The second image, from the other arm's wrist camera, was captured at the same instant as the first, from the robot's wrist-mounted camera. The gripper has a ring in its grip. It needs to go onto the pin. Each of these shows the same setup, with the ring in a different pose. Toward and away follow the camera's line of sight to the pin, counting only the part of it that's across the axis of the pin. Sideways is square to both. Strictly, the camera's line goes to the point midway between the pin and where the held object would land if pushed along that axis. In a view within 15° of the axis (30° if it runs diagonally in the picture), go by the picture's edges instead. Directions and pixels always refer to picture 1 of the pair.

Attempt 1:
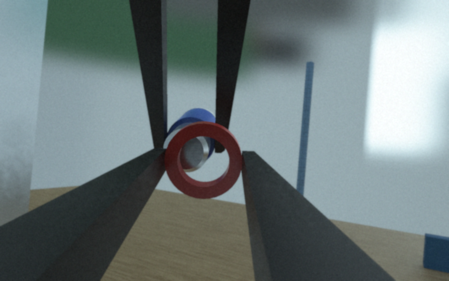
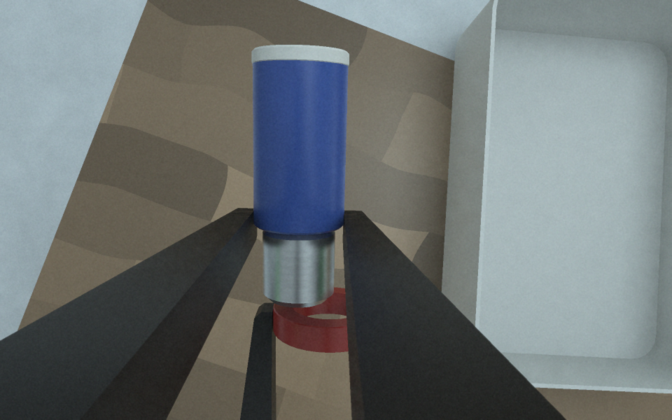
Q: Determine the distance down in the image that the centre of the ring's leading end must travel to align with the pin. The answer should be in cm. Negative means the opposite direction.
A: -0.21
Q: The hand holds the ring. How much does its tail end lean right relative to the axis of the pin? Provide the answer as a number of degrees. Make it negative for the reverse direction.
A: 0
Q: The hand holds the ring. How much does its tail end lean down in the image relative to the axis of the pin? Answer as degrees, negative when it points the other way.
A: -1
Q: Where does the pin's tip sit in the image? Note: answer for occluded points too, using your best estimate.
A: [185, 151]
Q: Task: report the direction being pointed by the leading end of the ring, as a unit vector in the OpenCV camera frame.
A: [0.01, -0.19, 0.98]

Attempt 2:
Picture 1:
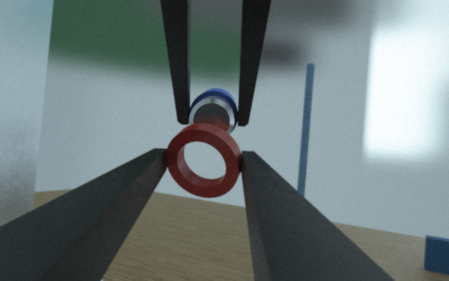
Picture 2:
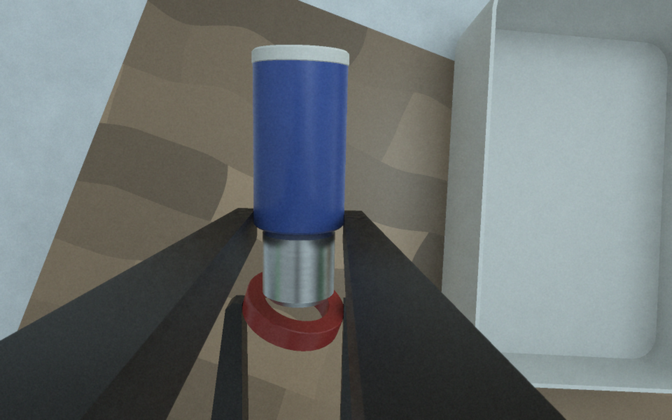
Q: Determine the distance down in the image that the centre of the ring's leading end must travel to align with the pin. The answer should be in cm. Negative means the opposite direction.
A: -1.50
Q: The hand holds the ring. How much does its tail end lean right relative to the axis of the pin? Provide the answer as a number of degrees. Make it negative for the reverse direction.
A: -17
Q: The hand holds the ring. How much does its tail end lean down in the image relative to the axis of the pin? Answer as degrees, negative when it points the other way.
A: +14
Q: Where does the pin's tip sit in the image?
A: [211, 121]
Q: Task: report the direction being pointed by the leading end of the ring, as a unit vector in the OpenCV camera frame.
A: [0.29, -0.41, 0.86]

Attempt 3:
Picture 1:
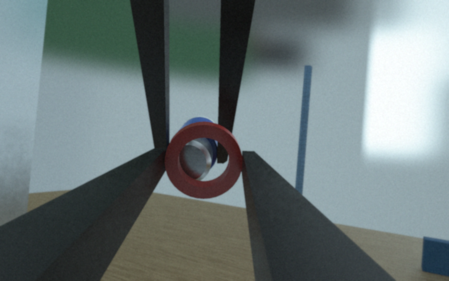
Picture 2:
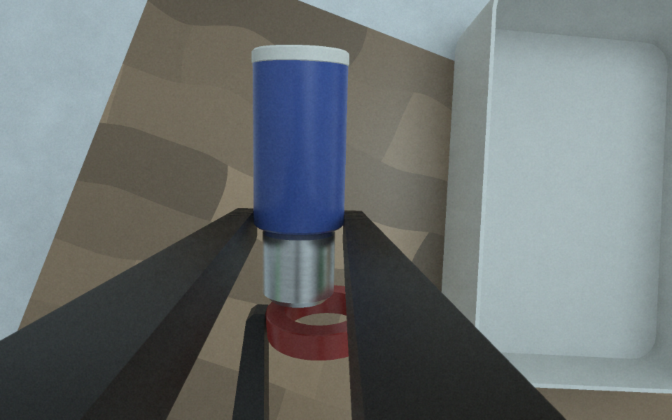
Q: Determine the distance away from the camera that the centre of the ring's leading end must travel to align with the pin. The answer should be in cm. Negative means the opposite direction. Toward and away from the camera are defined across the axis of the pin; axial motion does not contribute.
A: +0.52
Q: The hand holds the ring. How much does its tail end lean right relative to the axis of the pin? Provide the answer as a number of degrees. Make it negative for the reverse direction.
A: +4
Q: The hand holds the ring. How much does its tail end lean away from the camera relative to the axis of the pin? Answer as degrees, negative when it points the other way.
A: +2
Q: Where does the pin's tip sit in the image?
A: [188, 163]
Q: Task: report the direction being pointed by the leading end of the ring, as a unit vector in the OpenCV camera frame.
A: [-0.05, -0.25, 0.97]
